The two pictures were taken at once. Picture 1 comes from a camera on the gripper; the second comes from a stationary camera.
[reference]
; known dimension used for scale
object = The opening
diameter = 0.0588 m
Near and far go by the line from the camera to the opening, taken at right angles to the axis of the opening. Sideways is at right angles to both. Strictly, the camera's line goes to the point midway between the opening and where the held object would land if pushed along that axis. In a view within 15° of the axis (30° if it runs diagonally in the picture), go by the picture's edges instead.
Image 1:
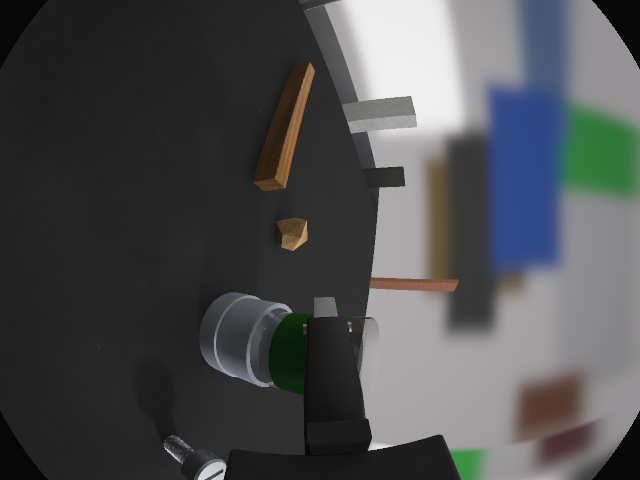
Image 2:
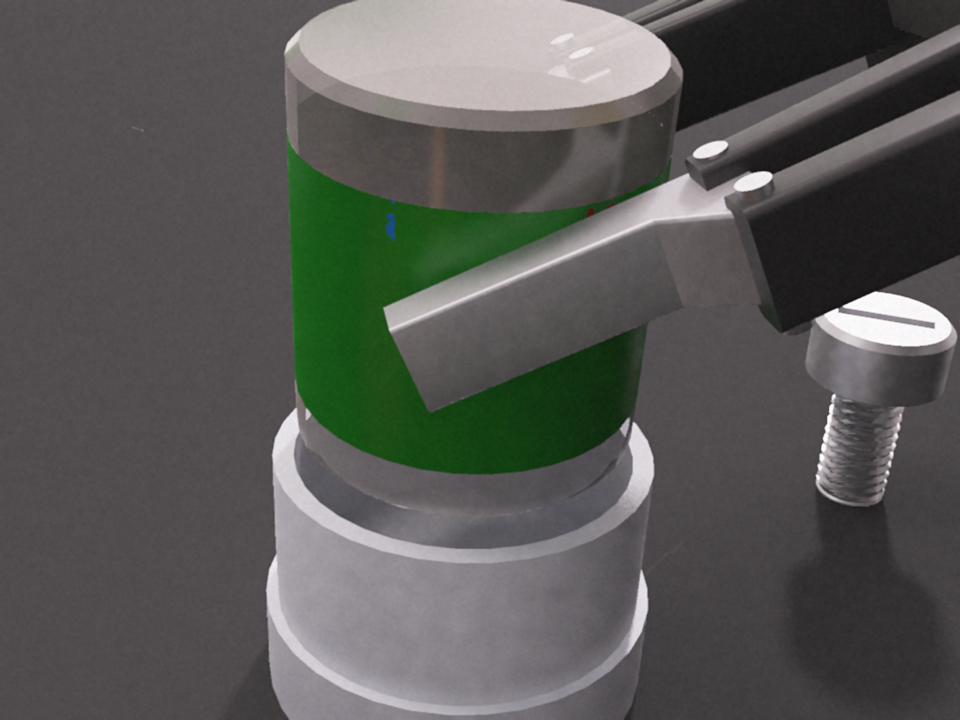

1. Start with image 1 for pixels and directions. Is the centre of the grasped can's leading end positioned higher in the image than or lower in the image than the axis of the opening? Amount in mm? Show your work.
Leading end at [281, 349], opening at [275, 346]
Gap along the axis ≈ 4.9 mm
Pushed straight in, it lands at [275, 348]
Its miss has a component of 1.9 px toward the bottom of the picture
Scale that way ≈ 1.3 px/mm
Offset = 1.9 / 1.3 = 1.5 mm
=> 1.5 mm lower
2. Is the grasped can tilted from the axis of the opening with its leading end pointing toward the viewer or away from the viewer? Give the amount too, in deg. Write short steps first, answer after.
If it were straight, the grasped can would be seen about 61° from end-on
It's seen about 57° from end-on
Its rear end leans 61 - 57 = 4° toward the viewer, so its leading end points away from the viewer
=> 4° away
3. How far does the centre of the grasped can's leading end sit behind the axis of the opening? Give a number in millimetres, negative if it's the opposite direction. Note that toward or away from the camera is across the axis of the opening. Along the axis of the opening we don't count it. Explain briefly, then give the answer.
Image 1: leading end at [281, 349], opening at [275, 346]
Image 2: leading end at [464, 418], opening at [464, 448]
Let g be the gap along the axis, d the offset away from image 1's camera, and s the offset downward in image 1
s ≈ 1.5 mm
In image 1 it looks 4.8 mm out along the axis: 0.86 g + 0.52 d = 4.8
In image 2 it looks -0.1 mm across the axis (right is positive): -0.8 d + 0.6 s = -0.1
Solving: g = 4.8 mm, d = 1.2 mm
=> 1.2
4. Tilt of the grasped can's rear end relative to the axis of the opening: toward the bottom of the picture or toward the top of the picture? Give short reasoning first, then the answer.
Leading end at [281, 349]
50 mm back along its center line: [347, 359]
If it were straight, that would be at [347, 364]
The difference has a component of 4.6 px toward the top of the picture
At about 1.49 px/mm, that's 4.6 / 1.49 = 3.1 mm
Its rear end leans asin(3.1 / 50) = 4° that way, so its leading end points toward the bottom of the picture
=> Up
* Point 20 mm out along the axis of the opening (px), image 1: [299, 352]
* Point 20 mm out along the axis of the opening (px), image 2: [468, 345]
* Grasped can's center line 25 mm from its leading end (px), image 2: [471, 292]
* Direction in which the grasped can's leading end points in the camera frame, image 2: [-0.05, 0.84, 0.53]
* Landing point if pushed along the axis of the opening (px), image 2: [463, 442]
